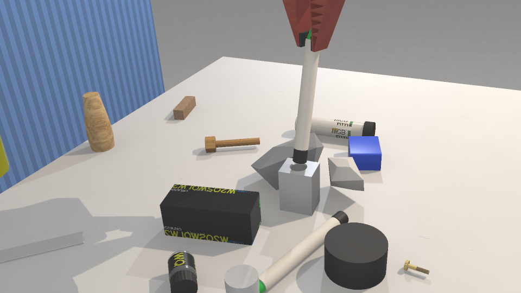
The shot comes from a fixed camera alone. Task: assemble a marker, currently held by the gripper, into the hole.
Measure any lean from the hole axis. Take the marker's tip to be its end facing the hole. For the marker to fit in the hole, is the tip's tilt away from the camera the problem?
No
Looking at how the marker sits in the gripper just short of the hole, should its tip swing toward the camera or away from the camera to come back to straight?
Its tip should swing 13° away from the camera.
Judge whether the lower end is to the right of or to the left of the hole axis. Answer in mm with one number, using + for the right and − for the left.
+1
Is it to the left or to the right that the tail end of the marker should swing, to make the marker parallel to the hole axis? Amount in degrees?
7° left
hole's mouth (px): [298, 166]
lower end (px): [299, 161]
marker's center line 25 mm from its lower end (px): [302, 138]
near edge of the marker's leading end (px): [299, 163]
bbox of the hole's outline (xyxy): [290, 162, 306, 170]
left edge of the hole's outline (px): [290, 166]
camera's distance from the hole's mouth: 53.0 cm
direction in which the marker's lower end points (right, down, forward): [-0.08, 0.96, 0.28]
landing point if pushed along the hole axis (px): [299, 166]
